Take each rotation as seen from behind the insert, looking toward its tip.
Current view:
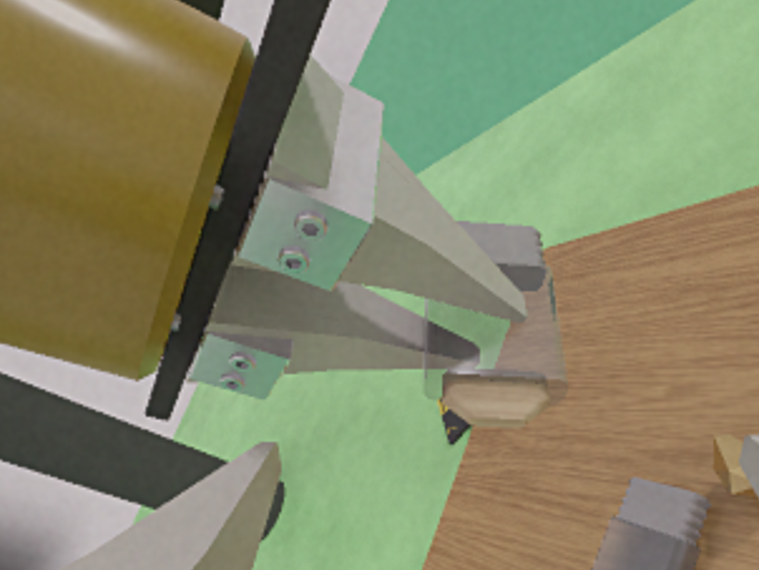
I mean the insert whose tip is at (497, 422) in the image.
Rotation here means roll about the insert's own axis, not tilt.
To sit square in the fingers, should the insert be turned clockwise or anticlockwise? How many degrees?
25° anticlockwise

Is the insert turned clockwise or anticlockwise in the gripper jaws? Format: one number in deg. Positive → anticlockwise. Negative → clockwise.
-25
